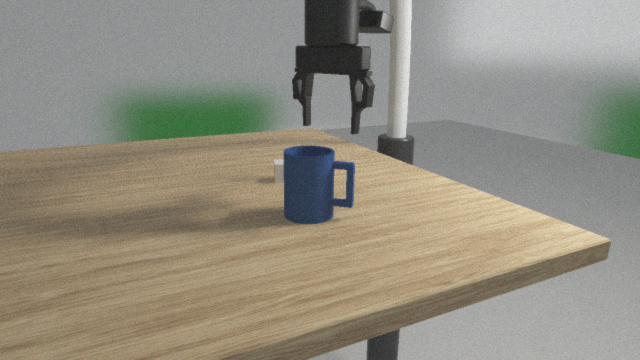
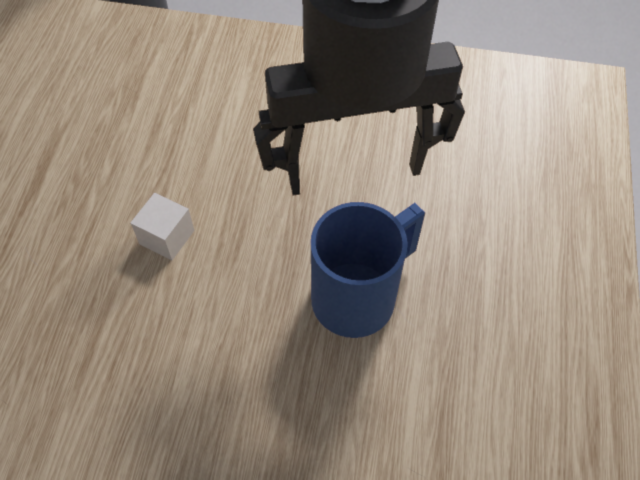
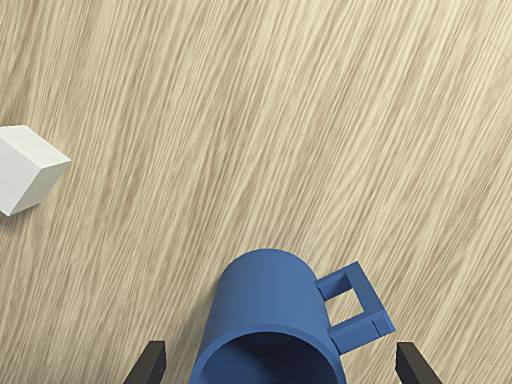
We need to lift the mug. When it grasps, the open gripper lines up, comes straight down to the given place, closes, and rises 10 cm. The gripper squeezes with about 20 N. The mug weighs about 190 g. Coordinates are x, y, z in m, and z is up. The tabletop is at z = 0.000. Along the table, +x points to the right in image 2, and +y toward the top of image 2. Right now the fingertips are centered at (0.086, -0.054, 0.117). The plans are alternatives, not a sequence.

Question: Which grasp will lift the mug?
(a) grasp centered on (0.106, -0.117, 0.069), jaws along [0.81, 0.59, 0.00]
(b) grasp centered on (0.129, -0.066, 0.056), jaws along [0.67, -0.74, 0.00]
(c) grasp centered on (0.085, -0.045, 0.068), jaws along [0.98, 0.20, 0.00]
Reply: (b)

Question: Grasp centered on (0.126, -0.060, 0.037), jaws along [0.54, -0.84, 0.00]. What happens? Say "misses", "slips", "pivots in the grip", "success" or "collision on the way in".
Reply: success

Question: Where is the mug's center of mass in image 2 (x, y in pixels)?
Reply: (361, 271)

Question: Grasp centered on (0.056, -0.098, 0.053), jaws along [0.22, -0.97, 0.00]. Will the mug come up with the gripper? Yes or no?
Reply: No

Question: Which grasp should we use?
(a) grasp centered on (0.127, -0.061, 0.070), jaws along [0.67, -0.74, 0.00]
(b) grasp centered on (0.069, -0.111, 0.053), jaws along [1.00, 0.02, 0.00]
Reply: (a)

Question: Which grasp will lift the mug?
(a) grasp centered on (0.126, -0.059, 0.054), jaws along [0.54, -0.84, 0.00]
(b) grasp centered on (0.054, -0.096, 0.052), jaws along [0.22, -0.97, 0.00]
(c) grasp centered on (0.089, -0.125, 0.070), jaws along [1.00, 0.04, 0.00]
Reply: (a)

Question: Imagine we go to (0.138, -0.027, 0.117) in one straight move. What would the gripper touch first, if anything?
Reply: Nothing

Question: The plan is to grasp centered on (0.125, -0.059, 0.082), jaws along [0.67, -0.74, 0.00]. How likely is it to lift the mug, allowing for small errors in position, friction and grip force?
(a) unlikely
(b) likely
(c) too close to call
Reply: a

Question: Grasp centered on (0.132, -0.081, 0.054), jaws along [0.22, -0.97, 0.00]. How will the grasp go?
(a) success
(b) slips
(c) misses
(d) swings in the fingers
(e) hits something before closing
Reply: a

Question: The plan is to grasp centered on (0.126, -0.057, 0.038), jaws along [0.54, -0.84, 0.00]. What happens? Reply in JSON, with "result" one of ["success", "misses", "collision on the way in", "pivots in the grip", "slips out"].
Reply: {"result": "success"}
